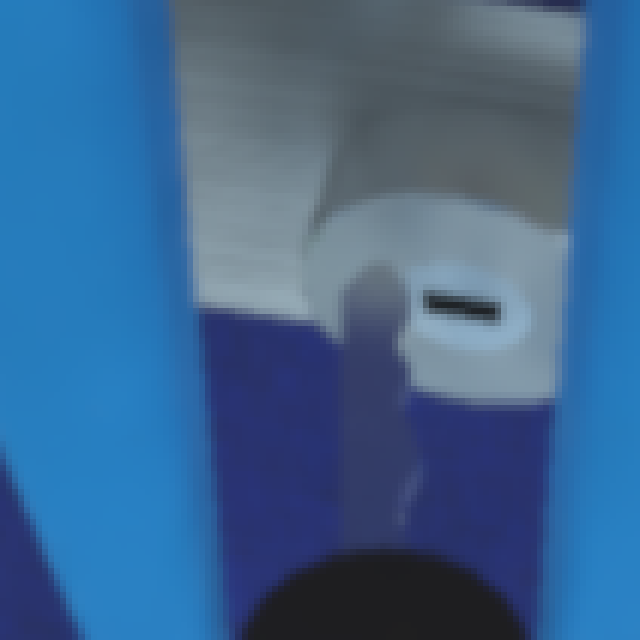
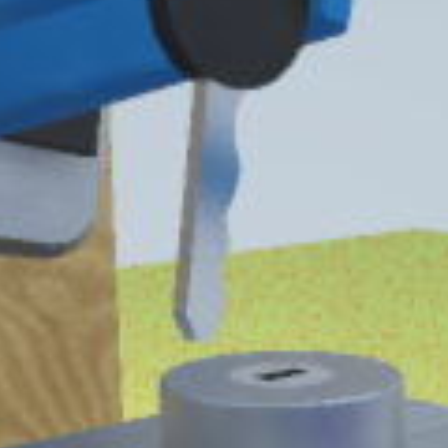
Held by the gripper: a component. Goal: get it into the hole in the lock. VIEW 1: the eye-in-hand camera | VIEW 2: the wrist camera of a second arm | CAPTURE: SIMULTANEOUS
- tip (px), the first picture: (379, 274)
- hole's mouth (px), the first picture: (461, 306)
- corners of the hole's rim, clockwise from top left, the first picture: (422, 289), (501, 302), (500, 324), (422, 310)
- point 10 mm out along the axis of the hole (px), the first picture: (438, 397)
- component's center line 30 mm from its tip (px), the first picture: (382, 561)
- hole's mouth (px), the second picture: (281, 374)
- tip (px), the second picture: (197, 341)
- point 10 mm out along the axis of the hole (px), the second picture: (280, 291)
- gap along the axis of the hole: 3.8 mm
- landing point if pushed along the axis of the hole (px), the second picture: (198, 373)
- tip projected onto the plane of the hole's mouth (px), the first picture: (389, 240)

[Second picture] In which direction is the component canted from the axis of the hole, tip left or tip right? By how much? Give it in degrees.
left, 7°

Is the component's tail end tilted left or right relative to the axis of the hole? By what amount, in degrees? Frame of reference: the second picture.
right, 7°

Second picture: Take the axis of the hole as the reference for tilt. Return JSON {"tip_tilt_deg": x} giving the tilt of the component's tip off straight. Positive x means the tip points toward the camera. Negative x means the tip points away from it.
{"tip_tilt_deg": 12}

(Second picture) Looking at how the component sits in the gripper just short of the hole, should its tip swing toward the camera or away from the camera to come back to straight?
Its tip should swing 12° away from the camera.

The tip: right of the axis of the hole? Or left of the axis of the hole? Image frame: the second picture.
left

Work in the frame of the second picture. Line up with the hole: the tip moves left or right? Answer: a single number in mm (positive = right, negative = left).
9.9

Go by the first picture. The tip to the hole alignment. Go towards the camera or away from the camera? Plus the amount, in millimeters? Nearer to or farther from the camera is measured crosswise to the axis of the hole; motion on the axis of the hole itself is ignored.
away, 6.7 mm
